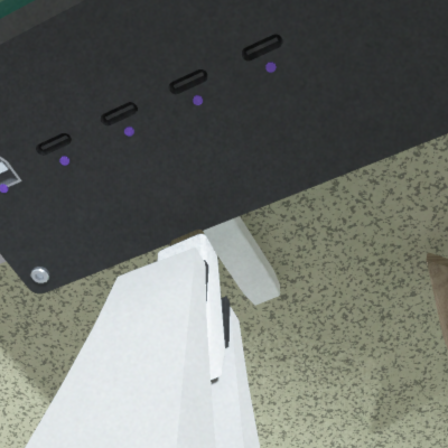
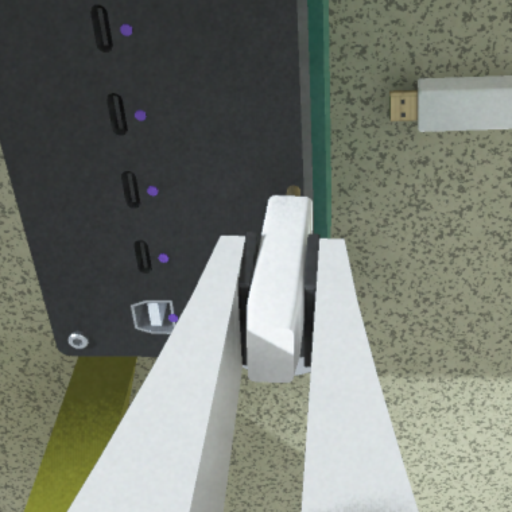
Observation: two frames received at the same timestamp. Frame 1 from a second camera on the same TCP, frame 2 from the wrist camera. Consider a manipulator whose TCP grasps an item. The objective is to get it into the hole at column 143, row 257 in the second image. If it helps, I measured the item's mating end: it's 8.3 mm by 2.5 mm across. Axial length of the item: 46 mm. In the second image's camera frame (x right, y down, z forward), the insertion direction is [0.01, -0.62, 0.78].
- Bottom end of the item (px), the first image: [187, 238]
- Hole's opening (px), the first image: [53, 144]
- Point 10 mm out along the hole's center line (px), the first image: [42, 167]
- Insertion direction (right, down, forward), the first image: [0.03, -0.61, 0.79]
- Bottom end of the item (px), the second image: [293, 204]
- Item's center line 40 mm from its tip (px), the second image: [274, 332]
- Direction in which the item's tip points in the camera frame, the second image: [0.02, -0.53, 0.85]
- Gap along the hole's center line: 3.8 mm
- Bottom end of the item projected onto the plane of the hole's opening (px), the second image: [295, 192]
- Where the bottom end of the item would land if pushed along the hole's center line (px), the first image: [188, 229]
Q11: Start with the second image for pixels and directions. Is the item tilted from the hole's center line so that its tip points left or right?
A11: Right
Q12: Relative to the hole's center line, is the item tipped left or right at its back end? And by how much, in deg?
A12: Left, 2.2 degrees
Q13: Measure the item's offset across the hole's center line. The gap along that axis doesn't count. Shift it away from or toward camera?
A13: Away
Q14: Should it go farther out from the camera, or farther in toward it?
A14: Farther out from the camera, 23.5 mm.
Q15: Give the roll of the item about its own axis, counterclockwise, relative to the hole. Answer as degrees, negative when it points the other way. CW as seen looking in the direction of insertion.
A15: -1.7
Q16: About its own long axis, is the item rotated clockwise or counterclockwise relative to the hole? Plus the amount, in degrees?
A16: Clockwise, 1.7 degrees
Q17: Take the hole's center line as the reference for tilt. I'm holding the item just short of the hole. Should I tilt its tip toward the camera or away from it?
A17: Toward the camera.
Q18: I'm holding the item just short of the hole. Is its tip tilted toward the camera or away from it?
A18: Away from the camera.
